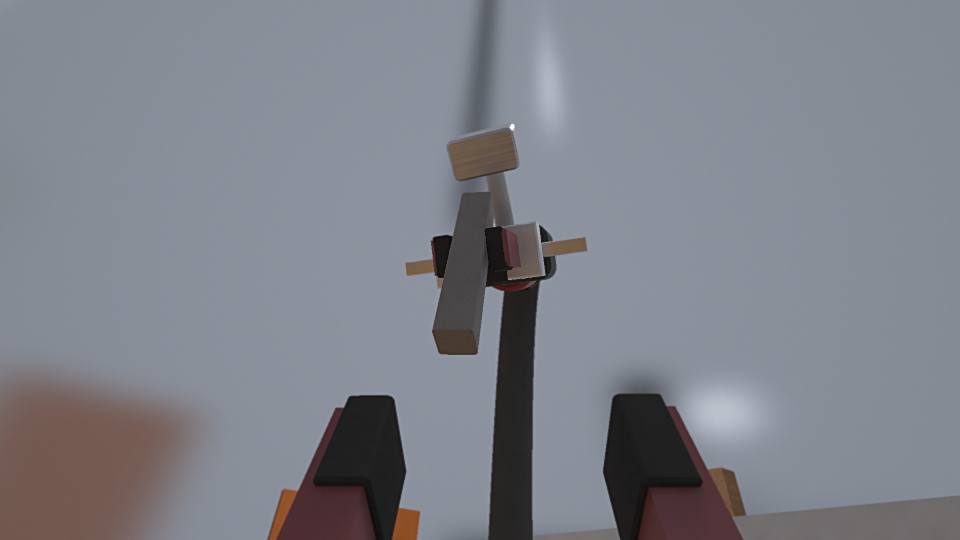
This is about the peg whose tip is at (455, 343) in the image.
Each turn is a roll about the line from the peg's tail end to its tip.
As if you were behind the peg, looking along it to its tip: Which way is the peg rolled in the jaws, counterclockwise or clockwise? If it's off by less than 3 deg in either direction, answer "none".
Counterclockwise
